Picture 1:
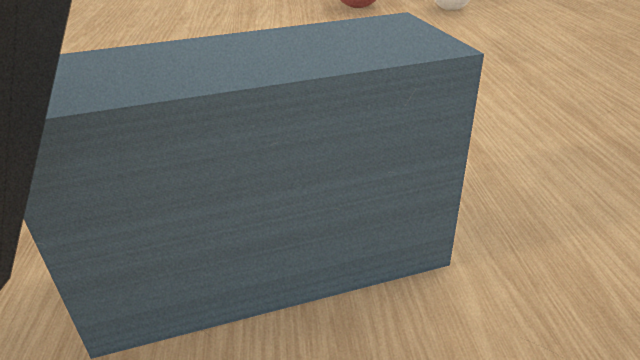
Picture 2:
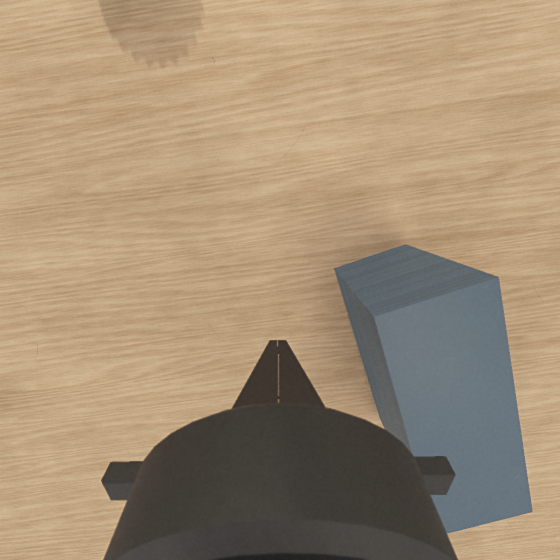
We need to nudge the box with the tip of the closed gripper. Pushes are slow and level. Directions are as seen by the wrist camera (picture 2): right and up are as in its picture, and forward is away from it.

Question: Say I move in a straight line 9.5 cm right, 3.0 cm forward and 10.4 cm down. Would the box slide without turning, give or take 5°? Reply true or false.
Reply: false

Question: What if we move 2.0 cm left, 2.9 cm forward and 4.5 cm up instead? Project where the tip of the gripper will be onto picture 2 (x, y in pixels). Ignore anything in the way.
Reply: (243, 256)

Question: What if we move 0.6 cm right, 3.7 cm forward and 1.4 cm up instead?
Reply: (287, 308)

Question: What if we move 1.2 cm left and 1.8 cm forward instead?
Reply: (255, 337)

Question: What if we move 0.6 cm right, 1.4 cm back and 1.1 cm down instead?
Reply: (291, 378)

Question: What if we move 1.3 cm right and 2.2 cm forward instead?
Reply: (301, 336)

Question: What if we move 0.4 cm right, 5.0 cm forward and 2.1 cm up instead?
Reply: (284, 295)

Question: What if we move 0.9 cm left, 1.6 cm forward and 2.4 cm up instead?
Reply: (260, 293)
